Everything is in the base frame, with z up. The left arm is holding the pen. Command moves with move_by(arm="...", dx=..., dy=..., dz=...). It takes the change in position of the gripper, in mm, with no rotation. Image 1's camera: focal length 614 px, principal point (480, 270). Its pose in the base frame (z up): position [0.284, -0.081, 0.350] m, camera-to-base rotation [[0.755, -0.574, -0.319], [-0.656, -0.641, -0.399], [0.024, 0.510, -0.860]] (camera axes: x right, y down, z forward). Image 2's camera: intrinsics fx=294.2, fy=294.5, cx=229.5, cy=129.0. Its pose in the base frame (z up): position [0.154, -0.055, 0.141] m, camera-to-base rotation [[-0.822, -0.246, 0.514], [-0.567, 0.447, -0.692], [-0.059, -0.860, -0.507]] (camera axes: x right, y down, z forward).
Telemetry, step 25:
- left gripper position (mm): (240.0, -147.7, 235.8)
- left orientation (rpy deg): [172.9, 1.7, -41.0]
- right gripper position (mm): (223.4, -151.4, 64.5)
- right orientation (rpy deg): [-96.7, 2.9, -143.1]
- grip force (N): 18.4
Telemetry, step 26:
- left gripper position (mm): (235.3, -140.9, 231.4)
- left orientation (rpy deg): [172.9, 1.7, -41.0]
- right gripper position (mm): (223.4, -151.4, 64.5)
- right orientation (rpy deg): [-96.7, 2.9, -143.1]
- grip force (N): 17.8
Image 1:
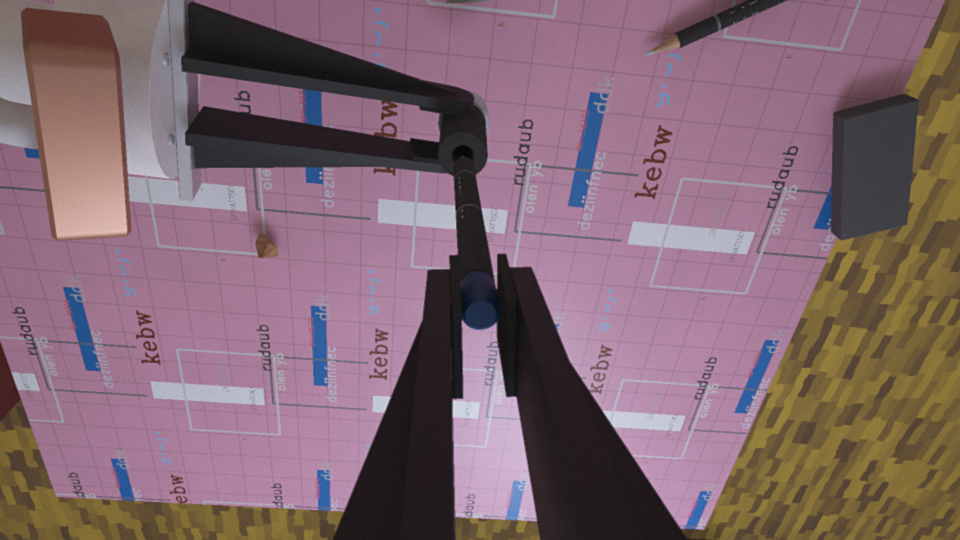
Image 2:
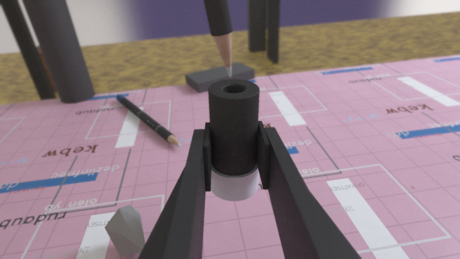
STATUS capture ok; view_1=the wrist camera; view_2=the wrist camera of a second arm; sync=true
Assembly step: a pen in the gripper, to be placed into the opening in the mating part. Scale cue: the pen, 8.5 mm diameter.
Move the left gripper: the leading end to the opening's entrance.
move_by(arm="left", dx=-0.7, dy=-1.0, dz=-5.4)

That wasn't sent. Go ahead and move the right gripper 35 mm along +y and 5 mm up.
move_by(arm="right", dx=0.0, dy=35.0, dz=5.0)

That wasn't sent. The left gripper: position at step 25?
(240.0, -147.7, 235.8)
